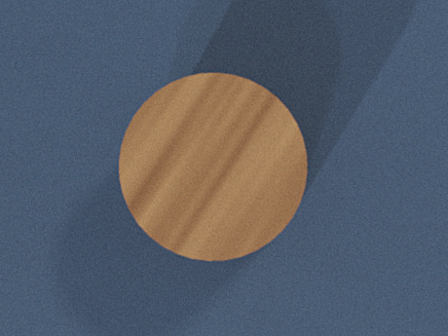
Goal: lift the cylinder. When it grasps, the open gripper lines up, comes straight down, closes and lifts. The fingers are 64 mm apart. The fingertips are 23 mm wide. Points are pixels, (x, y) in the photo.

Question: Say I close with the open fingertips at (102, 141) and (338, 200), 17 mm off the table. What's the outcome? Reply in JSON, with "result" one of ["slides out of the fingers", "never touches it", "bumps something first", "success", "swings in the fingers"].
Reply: {"result": "success"}
